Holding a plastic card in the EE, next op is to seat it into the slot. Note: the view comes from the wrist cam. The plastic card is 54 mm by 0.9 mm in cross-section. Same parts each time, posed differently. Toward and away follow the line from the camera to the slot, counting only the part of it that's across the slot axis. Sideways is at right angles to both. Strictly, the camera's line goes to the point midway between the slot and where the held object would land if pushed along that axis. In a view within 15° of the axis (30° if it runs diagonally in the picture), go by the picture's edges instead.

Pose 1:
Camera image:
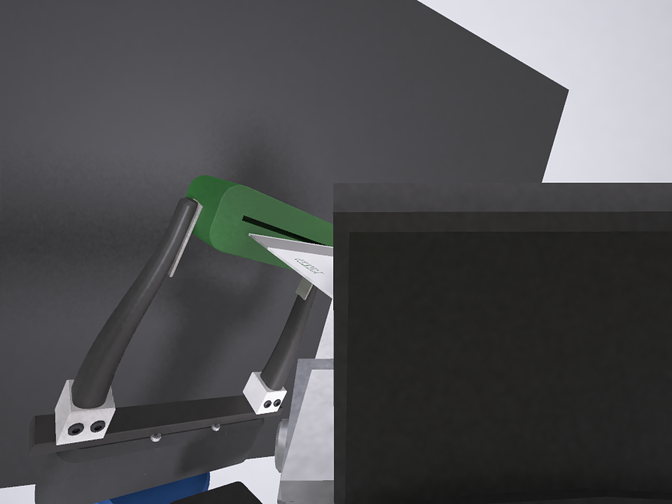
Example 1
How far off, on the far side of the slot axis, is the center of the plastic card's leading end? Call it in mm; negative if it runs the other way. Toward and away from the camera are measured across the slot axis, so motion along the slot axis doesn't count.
3.8
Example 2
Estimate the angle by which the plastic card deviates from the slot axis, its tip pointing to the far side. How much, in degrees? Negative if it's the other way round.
12
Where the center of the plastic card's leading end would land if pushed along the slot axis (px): [295, 240]
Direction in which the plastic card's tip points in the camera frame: [-0.51, -0.26, 0.82]

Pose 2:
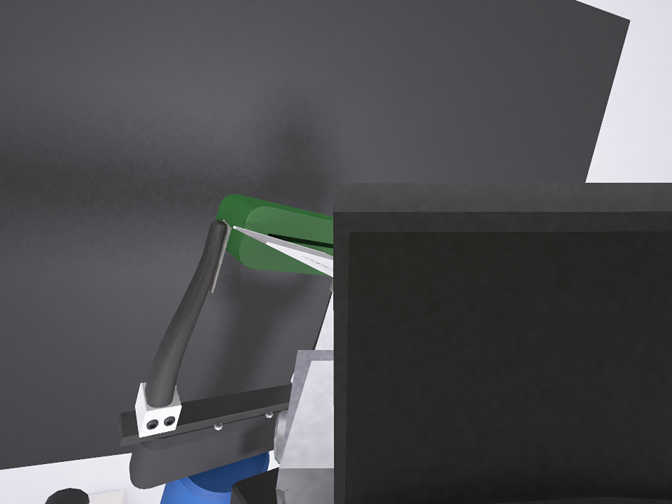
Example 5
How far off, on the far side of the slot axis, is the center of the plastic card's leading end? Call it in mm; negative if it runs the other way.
-19.8
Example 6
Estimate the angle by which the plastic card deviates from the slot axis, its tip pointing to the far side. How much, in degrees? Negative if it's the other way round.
-6
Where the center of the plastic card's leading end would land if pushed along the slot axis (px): [280, 239]
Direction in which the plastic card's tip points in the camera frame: [-0.68, -0.28, 0.68]

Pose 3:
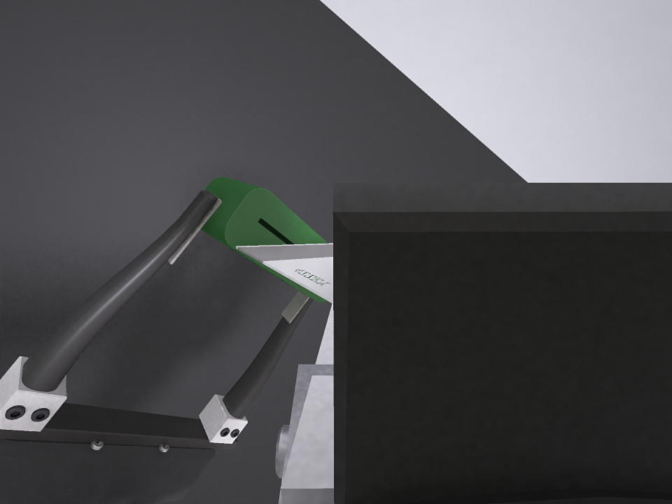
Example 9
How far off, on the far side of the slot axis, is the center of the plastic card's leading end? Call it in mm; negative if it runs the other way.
-8.3
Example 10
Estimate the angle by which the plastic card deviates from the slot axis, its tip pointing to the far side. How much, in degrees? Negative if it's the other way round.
6
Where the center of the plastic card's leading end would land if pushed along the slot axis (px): [286, 243]
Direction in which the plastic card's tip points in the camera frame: [-0.62, -0.23, 0.75]

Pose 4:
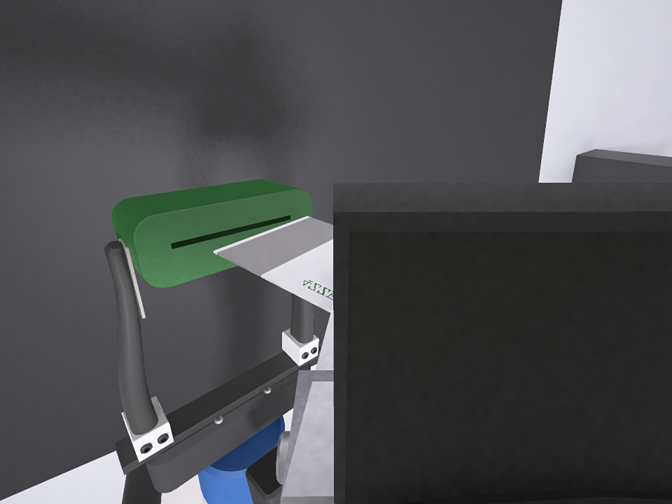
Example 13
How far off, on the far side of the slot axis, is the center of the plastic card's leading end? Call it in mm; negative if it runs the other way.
7.2
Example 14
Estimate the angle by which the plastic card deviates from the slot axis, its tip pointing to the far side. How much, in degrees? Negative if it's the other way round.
-14
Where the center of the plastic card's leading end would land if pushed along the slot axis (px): [255, 226]
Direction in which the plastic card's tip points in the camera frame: [-0.81, -0.32, 0.49]

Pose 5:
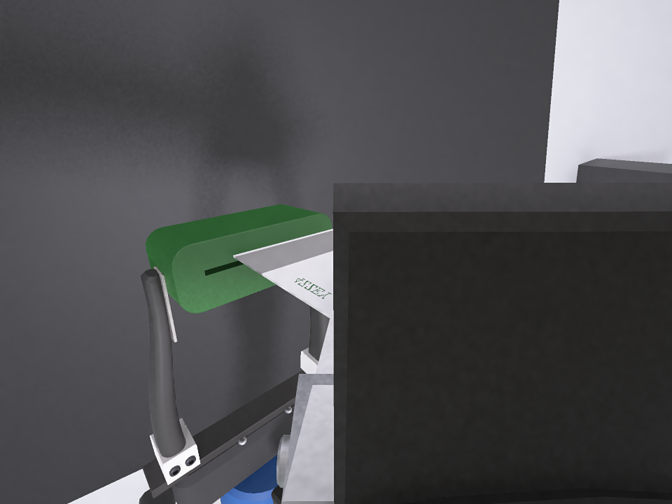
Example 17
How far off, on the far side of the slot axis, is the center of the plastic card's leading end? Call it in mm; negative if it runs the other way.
7.2
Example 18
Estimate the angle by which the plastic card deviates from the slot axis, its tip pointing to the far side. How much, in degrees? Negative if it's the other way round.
1
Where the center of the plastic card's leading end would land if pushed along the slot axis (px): [284, 240]
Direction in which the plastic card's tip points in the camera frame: [-0.65, -0.25, 0.72]

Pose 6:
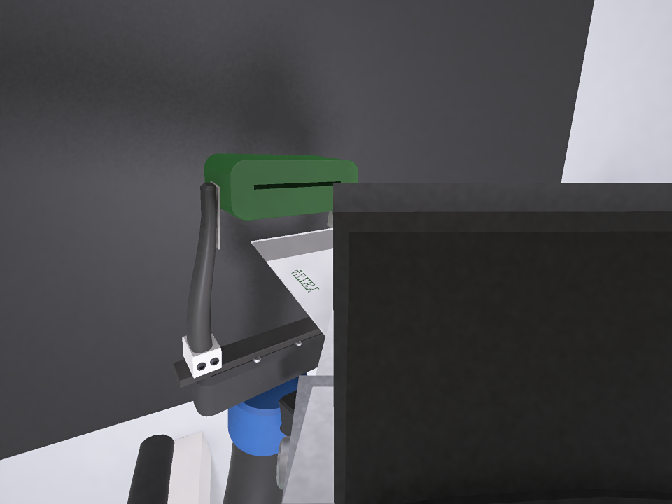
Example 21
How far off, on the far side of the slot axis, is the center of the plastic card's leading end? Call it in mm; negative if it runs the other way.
-4.8
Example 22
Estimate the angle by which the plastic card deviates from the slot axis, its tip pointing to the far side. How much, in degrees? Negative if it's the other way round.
10
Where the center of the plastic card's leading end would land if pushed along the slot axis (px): [281, 221]
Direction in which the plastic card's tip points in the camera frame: [-0.46, -0.34, 0.82]

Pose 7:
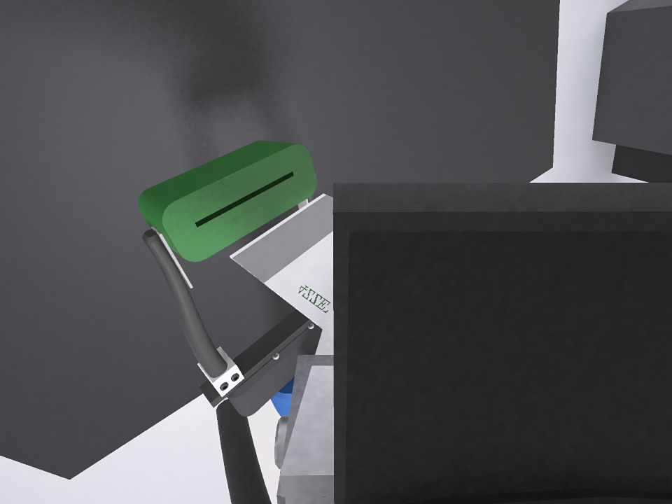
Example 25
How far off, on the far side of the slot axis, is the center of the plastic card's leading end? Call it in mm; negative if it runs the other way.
6.8
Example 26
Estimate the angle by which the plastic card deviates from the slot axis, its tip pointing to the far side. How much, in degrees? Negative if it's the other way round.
-5
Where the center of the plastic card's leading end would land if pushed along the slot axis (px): [256, 213]
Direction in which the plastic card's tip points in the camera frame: [-0.70, -0.38, 0.60]

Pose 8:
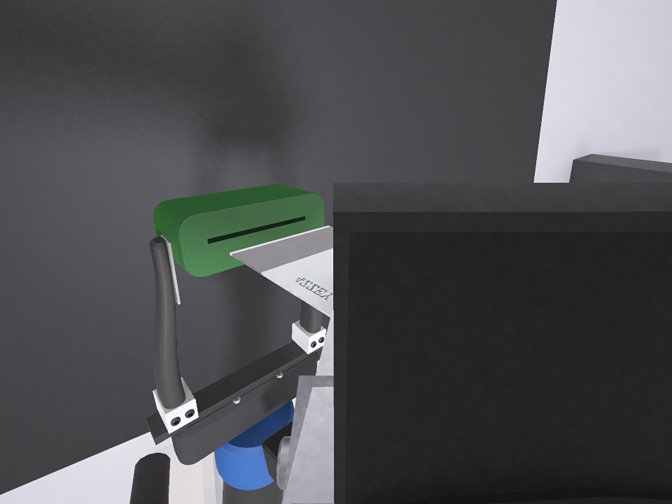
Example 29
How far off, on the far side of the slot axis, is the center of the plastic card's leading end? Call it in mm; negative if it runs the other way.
0.0
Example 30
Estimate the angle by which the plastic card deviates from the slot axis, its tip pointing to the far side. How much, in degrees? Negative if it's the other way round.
0
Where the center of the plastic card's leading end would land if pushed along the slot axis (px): [261, 228]
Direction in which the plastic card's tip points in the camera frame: [-0.68, -0.28, 0.68]
